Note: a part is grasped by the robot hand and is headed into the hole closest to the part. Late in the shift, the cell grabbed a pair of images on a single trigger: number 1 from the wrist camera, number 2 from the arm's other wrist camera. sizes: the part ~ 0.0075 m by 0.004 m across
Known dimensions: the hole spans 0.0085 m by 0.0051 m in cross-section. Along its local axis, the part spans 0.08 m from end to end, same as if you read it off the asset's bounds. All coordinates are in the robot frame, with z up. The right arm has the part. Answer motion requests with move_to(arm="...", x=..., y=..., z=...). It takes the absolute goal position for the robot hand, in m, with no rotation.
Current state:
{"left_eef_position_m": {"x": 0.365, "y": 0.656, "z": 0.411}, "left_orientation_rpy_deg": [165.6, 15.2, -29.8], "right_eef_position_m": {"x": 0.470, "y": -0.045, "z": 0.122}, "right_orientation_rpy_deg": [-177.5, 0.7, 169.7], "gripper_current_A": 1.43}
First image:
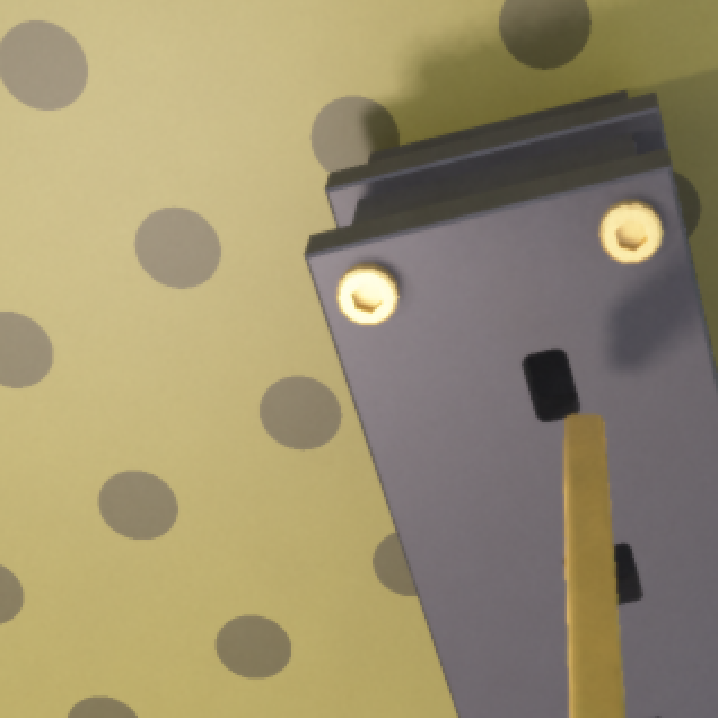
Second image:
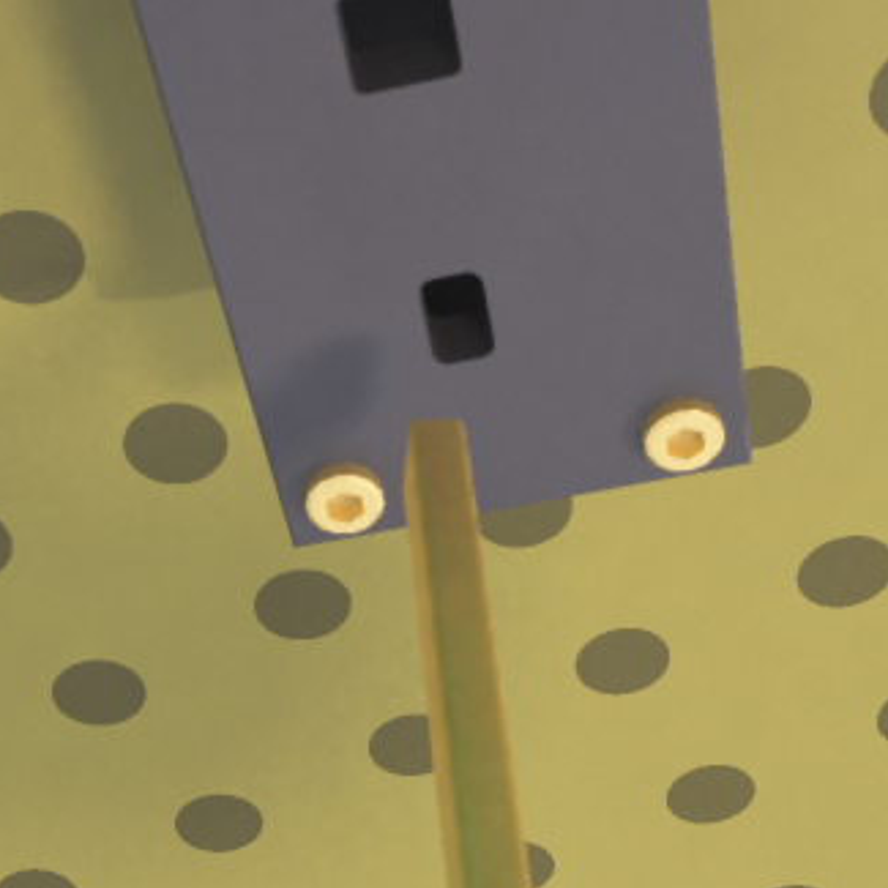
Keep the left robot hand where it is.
move_to(arm="left", x=0.365, y=0.656, z=0.411)
